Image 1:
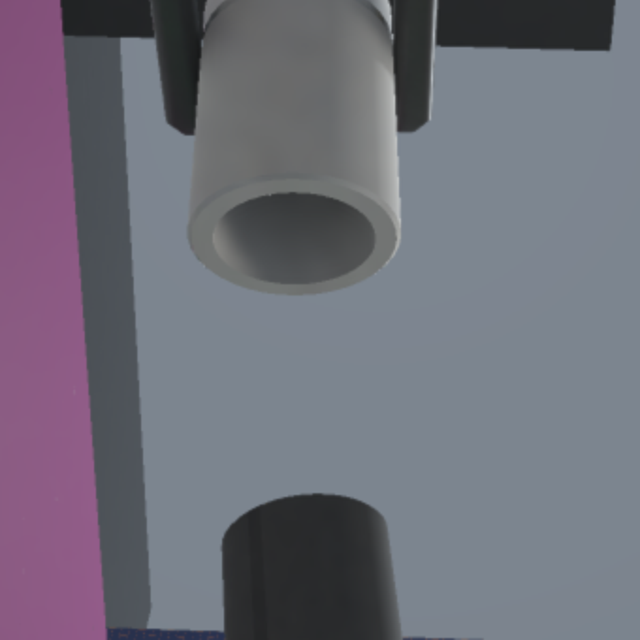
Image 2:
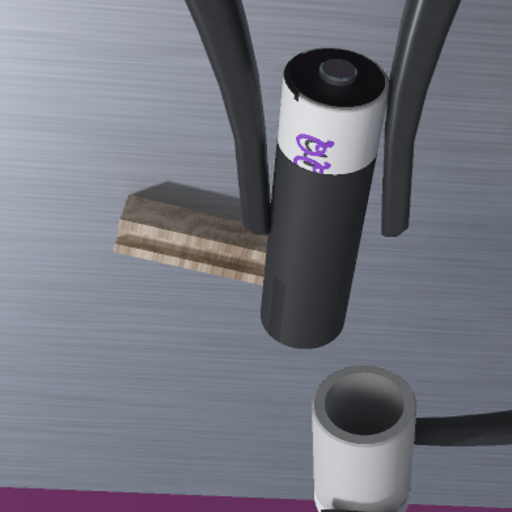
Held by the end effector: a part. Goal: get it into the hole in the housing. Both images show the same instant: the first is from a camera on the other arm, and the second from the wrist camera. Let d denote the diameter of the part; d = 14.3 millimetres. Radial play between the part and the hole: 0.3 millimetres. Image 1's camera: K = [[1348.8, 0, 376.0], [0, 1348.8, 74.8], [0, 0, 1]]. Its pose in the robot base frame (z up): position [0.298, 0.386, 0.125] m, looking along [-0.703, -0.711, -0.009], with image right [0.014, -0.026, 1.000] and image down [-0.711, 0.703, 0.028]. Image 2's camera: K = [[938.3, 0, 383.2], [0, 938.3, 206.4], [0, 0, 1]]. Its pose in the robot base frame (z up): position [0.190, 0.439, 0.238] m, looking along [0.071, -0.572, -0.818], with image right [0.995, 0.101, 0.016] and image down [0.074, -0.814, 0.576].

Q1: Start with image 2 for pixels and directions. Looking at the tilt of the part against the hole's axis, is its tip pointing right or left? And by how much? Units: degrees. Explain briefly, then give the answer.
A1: Tip at (302, 316)
50 mm back along its center line: (337, 76)
If it were straight, that would be at (294, 55)
The difference has a component of 43.8 px right
At about 7.44 px/mm, that's 43.8 / 7.44 = 5.9 mm
Its rear end leans asin(5.9 / 50) = 7° that way, so its tip points left
Final answer: left, 7°
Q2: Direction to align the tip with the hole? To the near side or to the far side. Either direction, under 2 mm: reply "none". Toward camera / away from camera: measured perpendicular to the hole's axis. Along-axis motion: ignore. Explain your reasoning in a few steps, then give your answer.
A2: Image 2: tip at (302, 316), hole at (364, 403)
Image 1: tip at (304, 535), hole at (294, 240)
Let g be the gap along the axis, d the offset away from image 2's camera, and s the offset to the right in image 2
s ≈ -10.9 mm
In image 2 it looks 14.0 mm out along the axis: 0.64 g + 0.77 d + 0.04 s = 14.0
In image 1 it looks 1.3 mm across the axis (right is positive): -1.0 d - 0.07 s = 1.3
Solving: g = 23.2 mm, d = -0.5 mm
Final answer: none
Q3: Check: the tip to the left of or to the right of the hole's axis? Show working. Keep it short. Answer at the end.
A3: Tip at (302, 316), hole at (364, 403)
Gap along the axis ≈ 23.1 mm
Pushed straight in, it lands at (305, 406)
Its miss has a component of 58.8 px left
Scale that way ≈ 5.42 px/mm
Offset = 58.8 / 5.42 = 10.8 mm
Final answer: left
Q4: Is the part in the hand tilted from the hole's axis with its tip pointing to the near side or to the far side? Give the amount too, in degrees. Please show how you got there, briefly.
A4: Tip at (302, 316)
50 mm back along its center line: (337, 76)
If it were straight, that would be at (294, 55)
The difference has a component of 17.2 px to the near side
At about 3.72 px/mm, that's 17.2 / 3.72 = 4.6 mm
Its rear end leans asin(4.6 / 50) = 5° that way, so its tip points to the far side
Final answer: far side, 5°
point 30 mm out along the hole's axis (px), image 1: (289, 567)
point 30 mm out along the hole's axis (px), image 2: (367, 284)
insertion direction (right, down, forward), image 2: [-0.03, 0.79, 0.62]
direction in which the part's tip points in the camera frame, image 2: [-0.15, 0.72, 0.68]
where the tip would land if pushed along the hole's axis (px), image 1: (307, 303)
